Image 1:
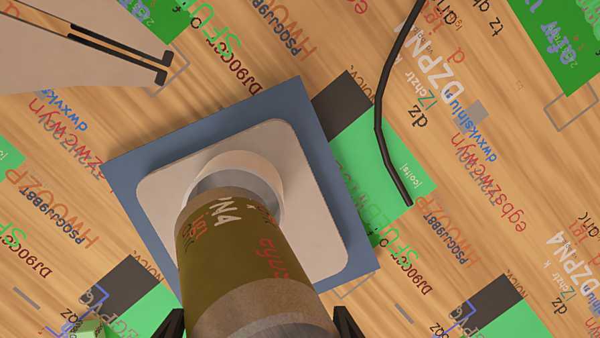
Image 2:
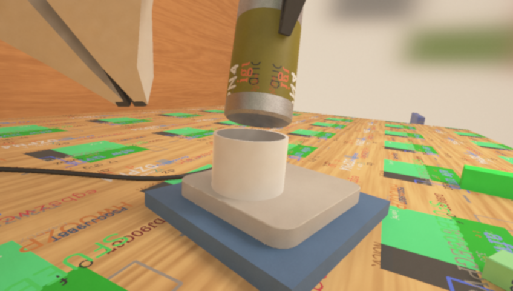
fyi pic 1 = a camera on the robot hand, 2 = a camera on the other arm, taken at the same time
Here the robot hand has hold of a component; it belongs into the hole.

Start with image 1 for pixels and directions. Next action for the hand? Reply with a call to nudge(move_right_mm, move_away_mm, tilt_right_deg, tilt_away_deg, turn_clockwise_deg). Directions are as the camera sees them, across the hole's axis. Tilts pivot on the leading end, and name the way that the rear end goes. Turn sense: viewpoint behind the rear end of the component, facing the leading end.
nudge(2.6, -3.6, -19, -5, 0)
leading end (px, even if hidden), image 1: (223, 227)
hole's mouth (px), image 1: (233, 215)
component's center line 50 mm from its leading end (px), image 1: (247, 298)
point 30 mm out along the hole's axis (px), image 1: (225, 239)
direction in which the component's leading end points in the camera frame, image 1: [-0.35, -0.40, 0.85]
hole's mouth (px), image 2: (251, 134)
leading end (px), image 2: (257, 121)
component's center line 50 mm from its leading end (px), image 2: (265, 52)
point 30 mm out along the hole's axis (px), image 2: (254, 90)
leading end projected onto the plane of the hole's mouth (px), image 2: (256, 135)
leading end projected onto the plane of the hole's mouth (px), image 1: (226, 220)
